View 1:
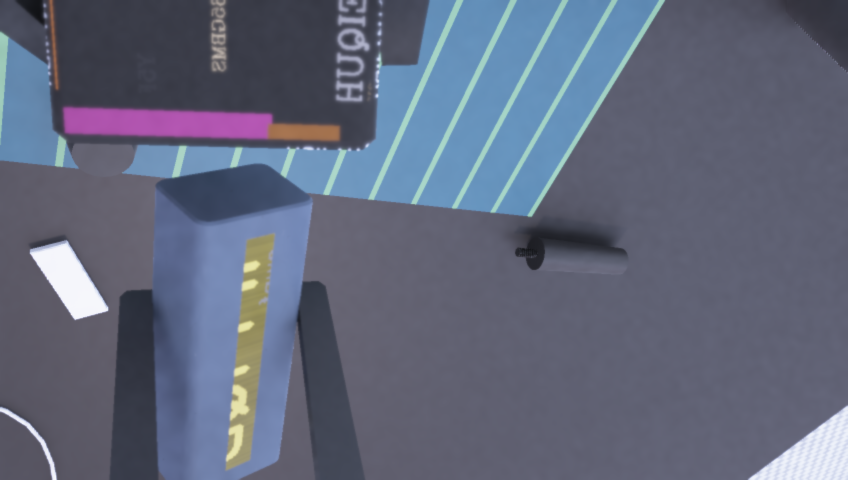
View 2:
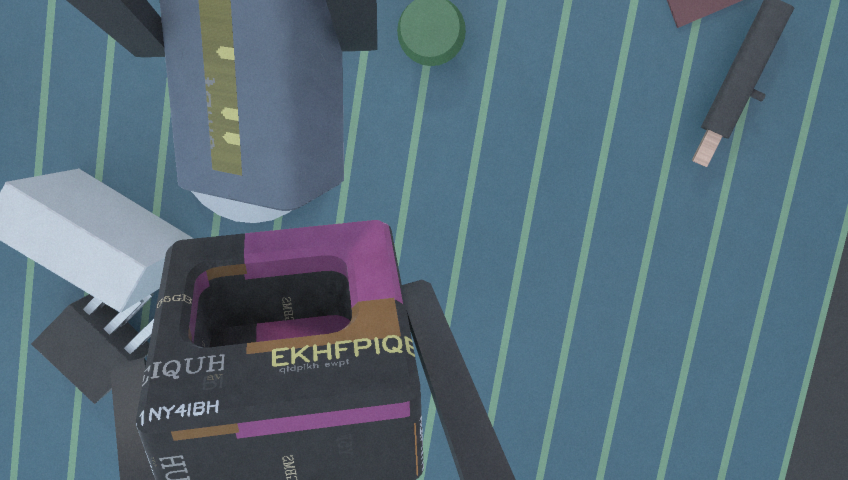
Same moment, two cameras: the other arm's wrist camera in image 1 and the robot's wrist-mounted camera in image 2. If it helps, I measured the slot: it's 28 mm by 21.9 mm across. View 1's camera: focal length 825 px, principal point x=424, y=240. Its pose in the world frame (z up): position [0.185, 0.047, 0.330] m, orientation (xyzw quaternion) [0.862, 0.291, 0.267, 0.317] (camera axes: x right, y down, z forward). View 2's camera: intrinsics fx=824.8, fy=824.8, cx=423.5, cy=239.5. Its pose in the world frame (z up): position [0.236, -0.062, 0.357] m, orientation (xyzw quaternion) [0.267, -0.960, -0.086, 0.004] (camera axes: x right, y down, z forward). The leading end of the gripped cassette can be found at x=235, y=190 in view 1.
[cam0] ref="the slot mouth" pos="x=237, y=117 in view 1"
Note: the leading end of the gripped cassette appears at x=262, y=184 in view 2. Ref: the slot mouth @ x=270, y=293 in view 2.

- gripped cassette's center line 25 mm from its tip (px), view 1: x=226, y=300
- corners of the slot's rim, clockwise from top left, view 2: x=195, y=263, x=345, y=247, x=353, y=325, x=184, y=345
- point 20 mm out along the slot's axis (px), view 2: x=253, y=199
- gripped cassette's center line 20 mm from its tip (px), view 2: x=256, y=71
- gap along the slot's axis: 16 mm
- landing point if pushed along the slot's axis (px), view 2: x=274, y=253
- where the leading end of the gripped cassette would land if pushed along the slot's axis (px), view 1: x=235, y=106
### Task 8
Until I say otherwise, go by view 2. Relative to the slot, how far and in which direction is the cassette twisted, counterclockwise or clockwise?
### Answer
It's twisted 34° clockwise.
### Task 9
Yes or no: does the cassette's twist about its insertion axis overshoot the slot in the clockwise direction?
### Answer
Yes
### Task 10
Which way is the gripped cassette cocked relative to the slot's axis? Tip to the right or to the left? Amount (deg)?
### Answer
6° left
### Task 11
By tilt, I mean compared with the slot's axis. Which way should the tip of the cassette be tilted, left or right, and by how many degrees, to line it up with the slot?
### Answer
Right, 6 degrees
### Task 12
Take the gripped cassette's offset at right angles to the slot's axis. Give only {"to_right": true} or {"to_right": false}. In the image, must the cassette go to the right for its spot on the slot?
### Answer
{"to_right": false}
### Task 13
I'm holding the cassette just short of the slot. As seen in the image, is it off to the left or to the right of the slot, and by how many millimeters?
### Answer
To the right, 2 mm
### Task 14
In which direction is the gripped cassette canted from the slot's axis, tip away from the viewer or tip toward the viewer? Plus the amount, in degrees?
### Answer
12° toward
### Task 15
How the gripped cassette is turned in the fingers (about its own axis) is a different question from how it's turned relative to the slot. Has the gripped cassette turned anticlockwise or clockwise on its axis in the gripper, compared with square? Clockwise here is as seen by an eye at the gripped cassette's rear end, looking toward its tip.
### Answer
clockwise
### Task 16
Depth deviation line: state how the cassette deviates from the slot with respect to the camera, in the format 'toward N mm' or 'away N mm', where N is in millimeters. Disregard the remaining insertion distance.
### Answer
away 11 mm
